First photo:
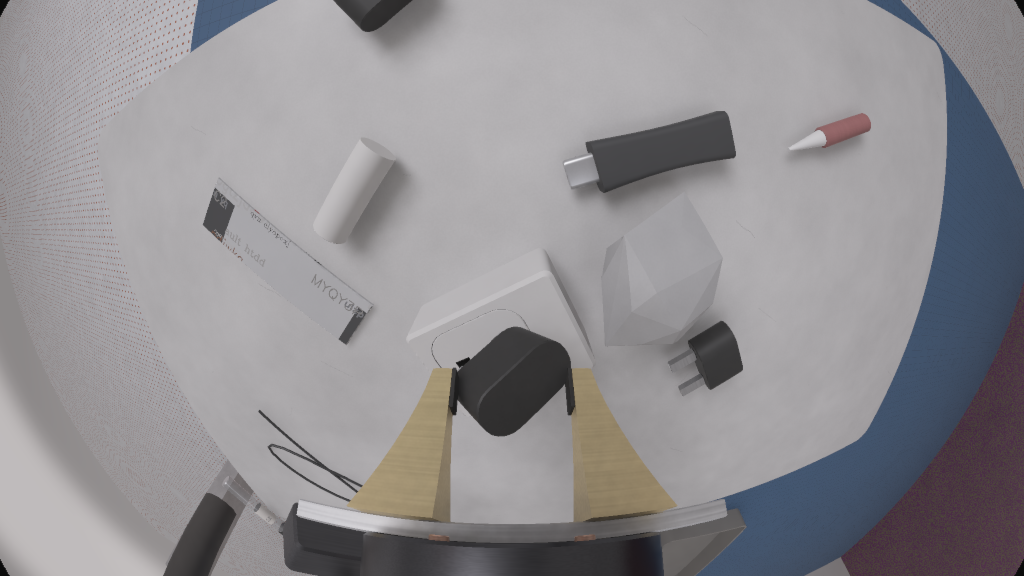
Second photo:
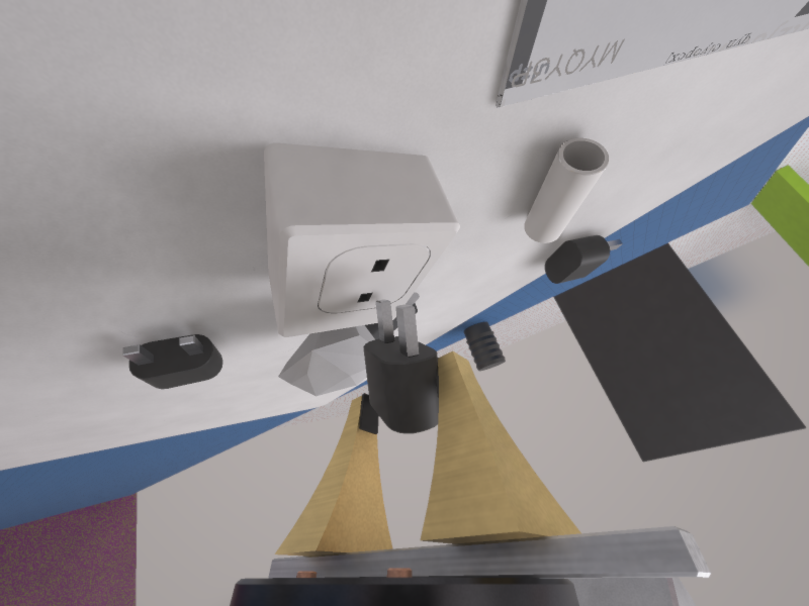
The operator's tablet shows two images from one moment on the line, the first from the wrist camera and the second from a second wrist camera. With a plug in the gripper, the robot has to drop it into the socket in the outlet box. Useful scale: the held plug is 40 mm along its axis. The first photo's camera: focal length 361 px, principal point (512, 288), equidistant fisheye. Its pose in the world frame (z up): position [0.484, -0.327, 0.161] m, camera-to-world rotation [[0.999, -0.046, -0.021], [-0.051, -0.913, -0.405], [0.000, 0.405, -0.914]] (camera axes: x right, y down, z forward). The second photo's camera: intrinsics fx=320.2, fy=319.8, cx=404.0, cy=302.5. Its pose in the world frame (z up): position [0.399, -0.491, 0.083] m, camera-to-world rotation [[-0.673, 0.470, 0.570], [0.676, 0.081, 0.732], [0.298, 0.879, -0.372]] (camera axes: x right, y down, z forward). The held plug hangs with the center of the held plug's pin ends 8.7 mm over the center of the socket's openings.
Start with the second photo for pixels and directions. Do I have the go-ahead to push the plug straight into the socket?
No. Swing the plug's rear end 11° right and 30° towards the camera, pivoting on its leading end. Roll it 4° clockwise, as seen from its rear end. Move the plug 4.9 mm left and 2.5 mm towards the camera. Then push it straight in.

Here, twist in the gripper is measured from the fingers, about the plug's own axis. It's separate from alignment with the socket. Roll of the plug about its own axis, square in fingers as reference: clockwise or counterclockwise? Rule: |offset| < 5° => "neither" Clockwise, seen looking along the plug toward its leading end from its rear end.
counterclockwise

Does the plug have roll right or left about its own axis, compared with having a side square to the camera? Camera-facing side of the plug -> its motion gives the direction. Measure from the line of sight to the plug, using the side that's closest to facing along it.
right

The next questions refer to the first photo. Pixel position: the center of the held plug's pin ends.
(478, 356)

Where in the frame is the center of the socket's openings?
(486, 354)

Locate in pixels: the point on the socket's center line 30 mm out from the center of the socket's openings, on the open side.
(481, 400)

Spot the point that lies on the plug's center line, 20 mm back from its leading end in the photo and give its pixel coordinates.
(500, 371)

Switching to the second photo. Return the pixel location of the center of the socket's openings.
(372, 282)

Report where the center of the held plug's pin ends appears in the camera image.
(392, 302)

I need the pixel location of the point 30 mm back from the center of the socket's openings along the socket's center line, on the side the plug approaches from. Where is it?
(396, 362)

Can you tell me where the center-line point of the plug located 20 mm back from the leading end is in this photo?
(398, 357)

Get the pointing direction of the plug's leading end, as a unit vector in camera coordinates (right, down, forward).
[-0.10, -0.99, -0.13]

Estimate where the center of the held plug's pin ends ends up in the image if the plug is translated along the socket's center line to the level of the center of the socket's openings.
(386, 281)

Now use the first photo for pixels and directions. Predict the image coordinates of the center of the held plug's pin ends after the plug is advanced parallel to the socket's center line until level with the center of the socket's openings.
(480, 344)

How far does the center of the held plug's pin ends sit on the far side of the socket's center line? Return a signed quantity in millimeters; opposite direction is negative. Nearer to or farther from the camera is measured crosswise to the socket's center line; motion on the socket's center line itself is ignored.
-4.6

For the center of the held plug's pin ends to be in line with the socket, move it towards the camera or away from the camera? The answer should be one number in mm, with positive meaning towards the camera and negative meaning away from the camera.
-4.6

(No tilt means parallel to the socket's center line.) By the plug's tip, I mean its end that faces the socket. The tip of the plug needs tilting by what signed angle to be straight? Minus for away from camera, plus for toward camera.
+21°

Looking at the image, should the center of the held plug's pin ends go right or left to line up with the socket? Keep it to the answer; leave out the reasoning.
right
